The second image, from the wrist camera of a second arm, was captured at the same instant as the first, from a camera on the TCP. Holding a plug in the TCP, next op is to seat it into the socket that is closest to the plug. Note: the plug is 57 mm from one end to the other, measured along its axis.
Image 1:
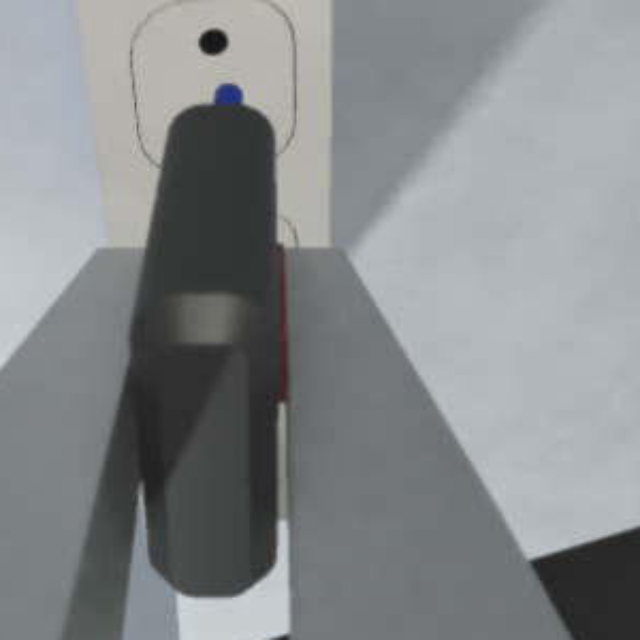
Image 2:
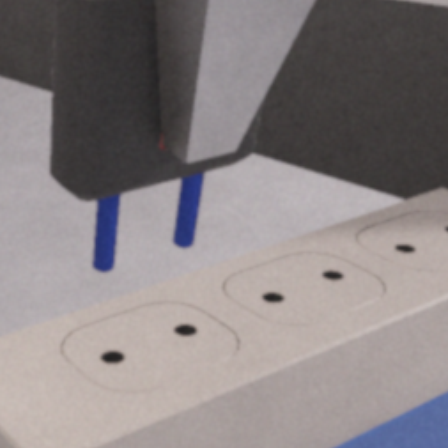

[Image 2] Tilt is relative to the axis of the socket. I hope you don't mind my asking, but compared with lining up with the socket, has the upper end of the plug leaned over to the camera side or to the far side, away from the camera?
Camera side
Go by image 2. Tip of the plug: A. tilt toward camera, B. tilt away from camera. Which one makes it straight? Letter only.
A
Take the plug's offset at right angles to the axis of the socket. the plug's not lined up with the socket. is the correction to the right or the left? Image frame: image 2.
to the right
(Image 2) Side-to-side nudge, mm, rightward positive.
1.3 mm
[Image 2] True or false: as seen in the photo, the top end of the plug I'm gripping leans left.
False
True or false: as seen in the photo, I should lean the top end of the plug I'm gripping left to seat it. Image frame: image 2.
True
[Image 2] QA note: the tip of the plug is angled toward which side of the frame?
Left
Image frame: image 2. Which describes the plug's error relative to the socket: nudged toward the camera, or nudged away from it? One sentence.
It's nudged toward the camera.
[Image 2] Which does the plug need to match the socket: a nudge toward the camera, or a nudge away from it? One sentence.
It needs a nudge away from the camera.
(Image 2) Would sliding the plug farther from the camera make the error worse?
No
